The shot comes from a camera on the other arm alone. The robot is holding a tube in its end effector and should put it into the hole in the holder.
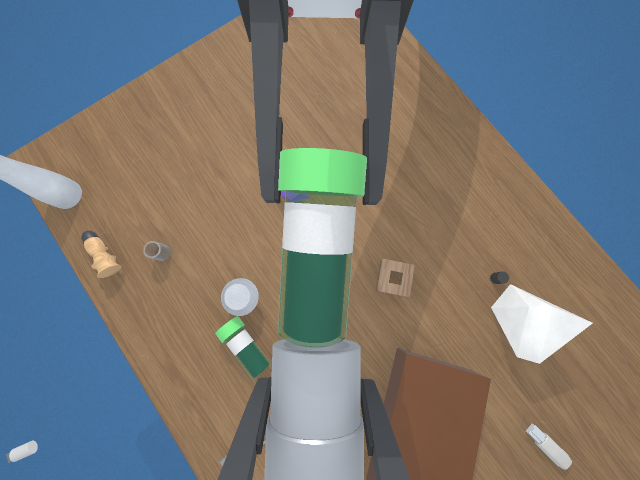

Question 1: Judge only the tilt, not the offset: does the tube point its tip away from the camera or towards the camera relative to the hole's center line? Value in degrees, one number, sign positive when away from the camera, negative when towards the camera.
13

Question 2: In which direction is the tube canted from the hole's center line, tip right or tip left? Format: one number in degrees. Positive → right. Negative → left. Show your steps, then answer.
Tip at (311, 334)
50 mm back along its center line: (320, 202)
If it were straight, that would be at (314, 205)
The difference has a component of 6.1 px right
At about 2.62 px/mm, that's 6.1 / 2.62 = 2.3 mm
Its back end leans asin(2.3 / 50) = 3° that way, so its tip points left
=> -3
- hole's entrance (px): (316, 344)
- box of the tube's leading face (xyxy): [281, 323, 342, 347]
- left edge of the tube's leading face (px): (281, 332)
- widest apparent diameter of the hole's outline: 66 px
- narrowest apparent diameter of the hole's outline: 13 px
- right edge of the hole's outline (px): (349, 344)
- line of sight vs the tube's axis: 68°
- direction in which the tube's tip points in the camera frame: [-0.07, 0.99, 0.10]
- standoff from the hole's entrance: 7.1 mm
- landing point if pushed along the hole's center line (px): (311, 353)
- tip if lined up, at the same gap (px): (316, 327)
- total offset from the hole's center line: 19.2 mm
